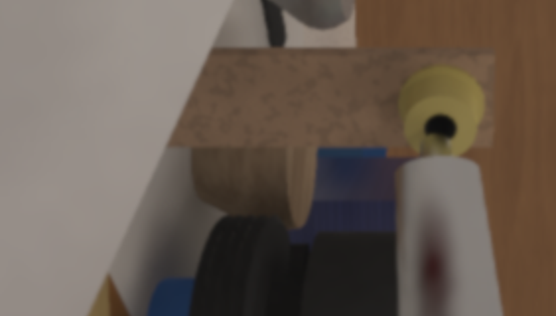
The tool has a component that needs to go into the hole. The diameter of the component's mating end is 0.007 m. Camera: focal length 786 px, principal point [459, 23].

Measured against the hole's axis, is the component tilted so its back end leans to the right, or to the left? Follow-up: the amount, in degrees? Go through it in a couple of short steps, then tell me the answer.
Leading end at [435, 145]
30 mm back along its center line: [443, 242]
If it were straight, that would be at [431, 231]
The difference has a component of 13.3 px to the right
At about 5.23 px/mm, that's 13.3 / 5.23 = 2.5 mm
Its back end leans asin(2.5 / 30) = 5° that way, so its leading end points to the left
Final answer: right, 5°
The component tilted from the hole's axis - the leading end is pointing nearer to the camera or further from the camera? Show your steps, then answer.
Leading end at [435, 145]
30 mm back along its center line: [443, 242]
If it were straight, that would be at [431, 231]
The difference has a component of 11.8 px further from the camera
At about 4.23 px/mm, that's 11.8 / 4.23 = 2.8 mm
Its back end leans asin(2.8 / 30) = 5° that way, so its leading end points nearer to the camera
Final answer: nearer
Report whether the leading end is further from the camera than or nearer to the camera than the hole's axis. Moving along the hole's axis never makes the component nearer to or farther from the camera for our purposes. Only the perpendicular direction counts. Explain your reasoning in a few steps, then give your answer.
Leading end at [435, 145], hole at [440, 128]
Gap along the axis ≈ 3.7 mm
Pushed straight in, it lands at [435, 136]
Its miss has a component of 8.6 px further from the camera
Scale that way ≈ 3.76 px/mm
Offset = 8.6 / 3.76 = 2.3 mm
Final answer: further
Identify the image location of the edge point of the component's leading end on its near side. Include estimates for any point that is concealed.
[436, 133]
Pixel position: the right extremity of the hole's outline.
[457, 129]
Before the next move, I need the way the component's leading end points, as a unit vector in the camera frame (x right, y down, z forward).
[-0.08, -0.49, 0.87]
